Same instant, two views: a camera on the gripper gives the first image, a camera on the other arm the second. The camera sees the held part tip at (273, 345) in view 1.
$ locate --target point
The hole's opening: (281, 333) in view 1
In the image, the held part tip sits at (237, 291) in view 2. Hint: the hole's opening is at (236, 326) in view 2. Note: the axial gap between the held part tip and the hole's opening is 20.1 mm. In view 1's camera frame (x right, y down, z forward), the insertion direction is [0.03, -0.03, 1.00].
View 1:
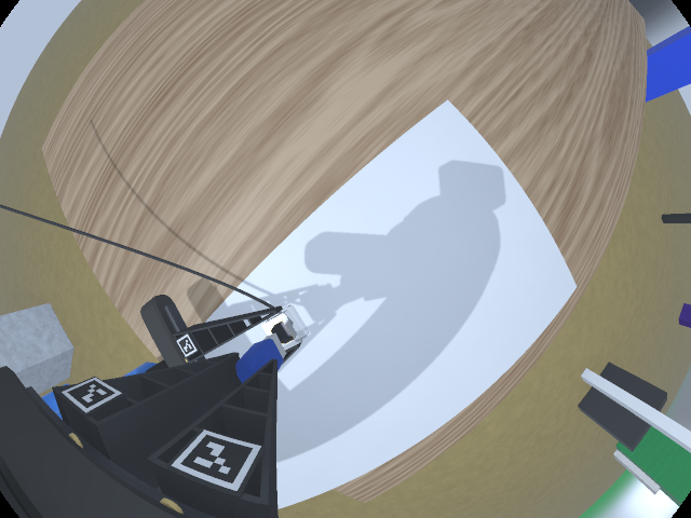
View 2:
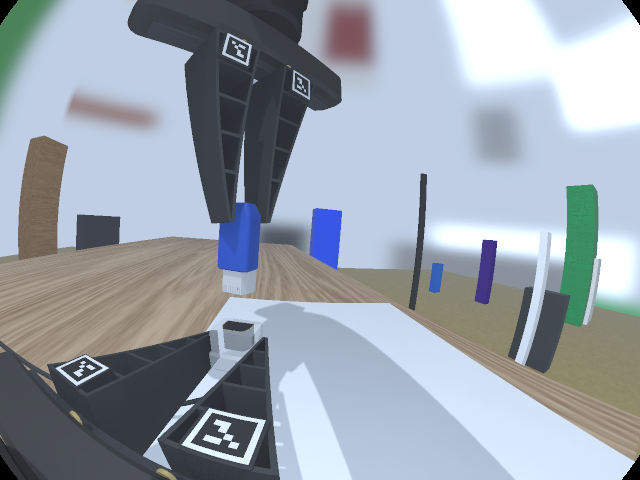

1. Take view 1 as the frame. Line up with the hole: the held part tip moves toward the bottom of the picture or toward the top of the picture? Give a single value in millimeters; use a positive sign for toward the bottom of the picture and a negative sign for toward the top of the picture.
-2
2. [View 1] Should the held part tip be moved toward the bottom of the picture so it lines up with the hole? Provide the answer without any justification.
no
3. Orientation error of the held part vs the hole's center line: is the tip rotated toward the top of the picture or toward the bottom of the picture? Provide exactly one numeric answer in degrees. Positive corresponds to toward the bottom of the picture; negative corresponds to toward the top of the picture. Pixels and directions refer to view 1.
-3
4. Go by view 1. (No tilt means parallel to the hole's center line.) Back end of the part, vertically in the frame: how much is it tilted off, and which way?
3°, down
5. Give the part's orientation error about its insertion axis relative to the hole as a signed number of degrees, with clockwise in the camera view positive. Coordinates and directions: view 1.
7°
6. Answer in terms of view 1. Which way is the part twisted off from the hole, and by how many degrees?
Clockwise, 7°
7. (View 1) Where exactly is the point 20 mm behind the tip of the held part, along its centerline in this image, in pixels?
(263, 359)
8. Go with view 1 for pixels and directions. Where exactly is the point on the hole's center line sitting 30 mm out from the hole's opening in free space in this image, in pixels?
(268, 348)
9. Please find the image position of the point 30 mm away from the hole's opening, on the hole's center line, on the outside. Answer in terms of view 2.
(234, 271)
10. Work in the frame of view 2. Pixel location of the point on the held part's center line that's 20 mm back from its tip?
(238, 252)
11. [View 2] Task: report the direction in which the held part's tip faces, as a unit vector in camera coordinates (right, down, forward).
[-0.08, 1.00, 0.04]
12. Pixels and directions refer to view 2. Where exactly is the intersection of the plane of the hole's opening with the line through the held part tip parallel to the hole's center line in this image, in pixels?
(238, 327)
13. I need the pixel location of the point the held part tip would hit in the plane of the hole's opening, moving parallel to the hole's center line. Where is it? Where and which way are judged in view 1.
(281, 336)
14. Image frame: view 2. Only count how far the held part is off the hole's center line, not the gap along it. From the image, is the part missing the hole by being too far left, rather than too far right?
No
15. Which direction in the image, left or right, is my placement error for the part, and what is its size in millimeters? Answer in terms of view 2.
Right, 1 mm
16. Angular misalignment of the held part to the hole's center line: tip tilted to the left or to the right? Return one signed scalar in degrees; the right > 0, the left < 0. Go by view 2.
-2
